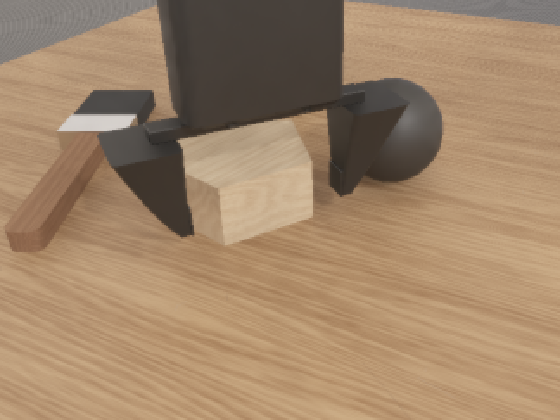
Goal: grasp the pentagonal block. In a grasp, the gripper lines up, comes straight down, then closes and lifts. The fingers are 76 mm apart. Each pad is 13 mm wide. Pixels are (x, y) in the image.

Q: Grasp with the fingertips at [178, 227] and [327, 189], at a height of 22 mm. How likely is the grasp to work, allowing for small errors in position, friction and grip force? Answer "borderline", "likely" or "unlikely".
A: unlikely
